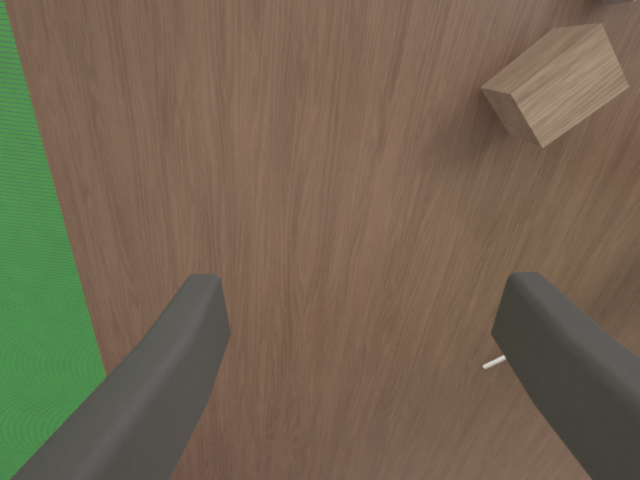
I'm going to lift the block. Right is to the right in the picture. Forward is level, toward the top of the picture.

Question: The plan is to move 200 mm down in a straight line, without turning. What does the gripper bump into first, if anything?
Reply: Nothing
